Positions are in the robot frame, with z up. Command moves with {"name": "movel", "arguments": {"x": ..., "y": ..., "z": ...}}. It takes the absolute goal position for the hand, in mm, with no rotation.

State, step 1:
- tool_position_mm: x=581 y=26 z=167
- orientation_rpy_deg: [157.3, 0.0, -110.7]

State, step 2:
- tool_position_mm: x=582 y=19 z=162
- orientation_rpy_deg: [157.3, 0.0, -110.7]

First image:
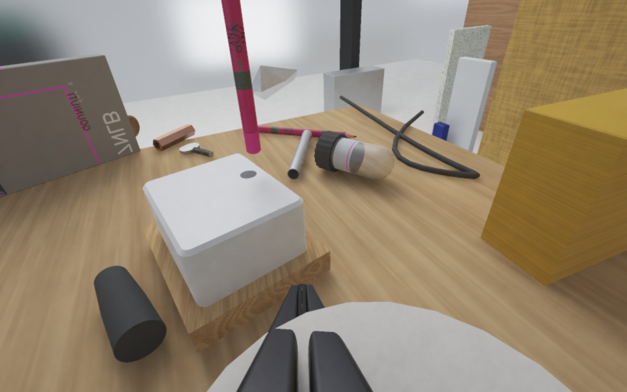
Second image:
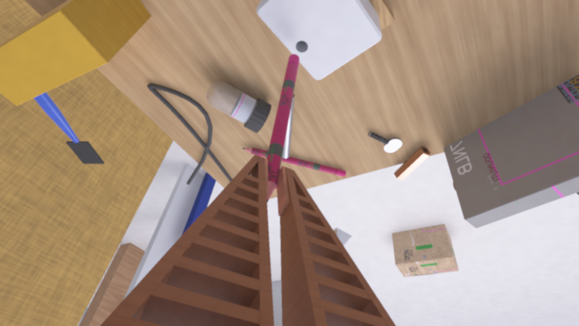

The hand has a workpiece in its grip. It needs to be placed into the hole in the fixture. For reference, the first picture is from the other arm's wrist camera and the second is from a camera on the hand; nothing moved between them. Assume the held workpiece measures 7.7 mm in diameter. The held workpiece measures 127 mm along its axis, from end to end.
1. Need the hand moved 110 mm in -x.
{"name": "movel", "arguments": {"x": 472, "y": 19, "z": 162}}
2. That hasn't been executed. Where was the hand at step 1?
x=581 y=26 z=167
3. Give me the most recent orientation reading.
[157.3, 0.0, -110.7]
